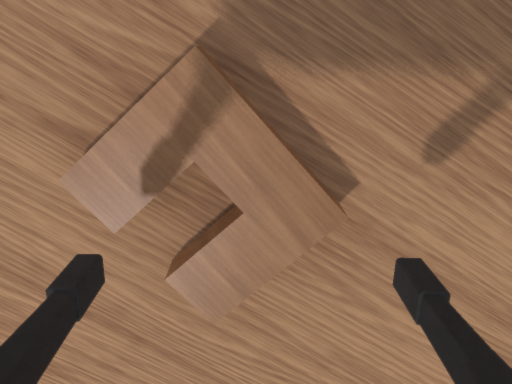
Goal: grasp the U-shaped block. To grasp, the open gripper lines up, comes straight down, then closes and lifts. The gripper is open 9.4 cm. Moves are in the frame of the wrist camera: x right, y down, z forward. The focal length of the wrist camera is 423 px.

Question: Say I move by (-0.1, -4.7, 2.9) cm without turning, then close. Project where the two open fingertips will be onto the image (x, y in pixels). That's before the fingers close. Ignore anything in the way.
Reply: (128, 136) and (367, 140)

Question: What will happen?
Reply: A finger hits the U-shaped block on the way in.
